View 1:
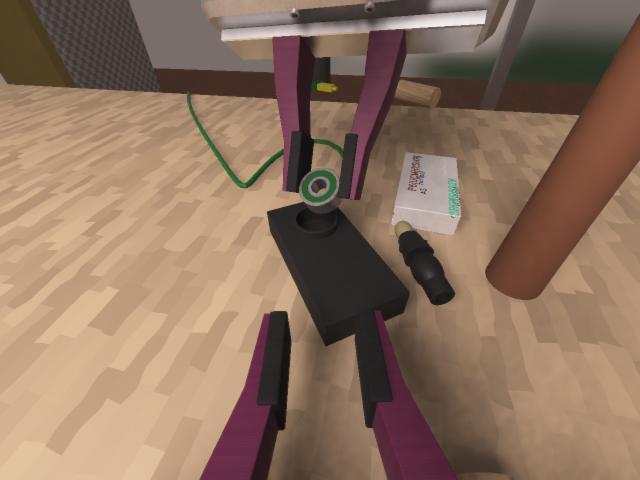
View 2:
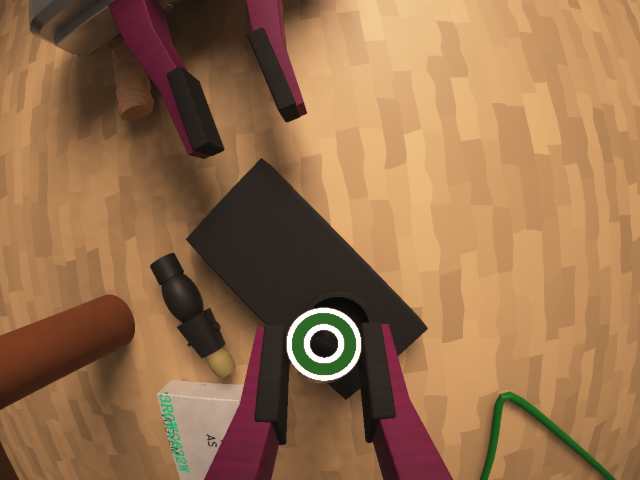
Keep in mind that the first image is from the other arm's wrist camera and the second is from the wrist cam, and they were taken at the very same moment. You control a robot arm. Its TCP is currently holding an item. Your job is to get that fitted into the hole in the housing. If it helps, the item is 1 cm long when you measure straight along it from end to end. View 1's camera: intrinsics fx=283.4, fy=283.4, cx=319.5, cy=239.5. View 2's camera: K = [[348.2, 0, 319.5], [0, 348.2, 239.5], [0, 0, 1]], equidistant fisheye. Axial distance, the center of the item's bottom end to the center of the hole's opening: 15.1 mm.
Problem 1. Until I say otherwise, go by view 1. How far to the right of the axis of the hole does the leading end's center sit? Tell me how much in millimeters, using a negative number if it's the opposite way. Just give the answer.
5
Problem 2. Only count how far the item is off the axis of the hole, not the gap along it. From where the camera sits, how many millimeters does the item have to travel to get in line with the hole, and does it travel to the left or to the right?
5 mm, to the left
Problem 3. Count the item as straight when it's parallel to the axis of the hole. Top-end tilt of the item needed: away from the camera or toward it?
The top end needs tilting 27° away from the camera.
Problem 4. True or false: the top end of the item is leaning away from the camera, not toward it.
False
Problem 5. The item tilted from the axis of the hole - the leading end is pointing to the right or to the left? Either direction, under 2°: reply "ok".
right
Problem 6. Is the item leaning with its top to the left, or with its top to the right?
Top to the left
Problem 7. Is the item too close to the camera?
No.
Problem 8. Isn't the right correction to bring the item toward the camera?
Yes
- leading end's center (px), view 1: [324, 195]
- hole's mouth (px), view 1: [315, 218]
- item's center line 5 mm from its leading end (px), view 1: [321, 190]
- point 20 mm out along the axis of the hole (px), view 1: [314, 188]
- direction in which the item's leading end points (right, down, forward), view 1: [0.29, 0.33, 0.90]
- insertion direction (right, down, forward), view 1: [0.02, 0.74, 0.67]
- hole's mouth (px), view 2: [337, 327]
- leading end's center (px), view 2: [322, 349]
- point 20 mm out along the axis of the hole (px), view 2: [336, 347]
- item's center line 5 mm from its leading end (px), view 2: [323, 346]
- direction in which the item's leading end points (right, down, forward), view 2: [-0.04, 0.46, 0.89]
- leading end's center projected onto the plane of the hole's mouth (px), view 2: [324, 334]
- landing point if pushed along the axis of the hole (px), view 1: [324, 217]
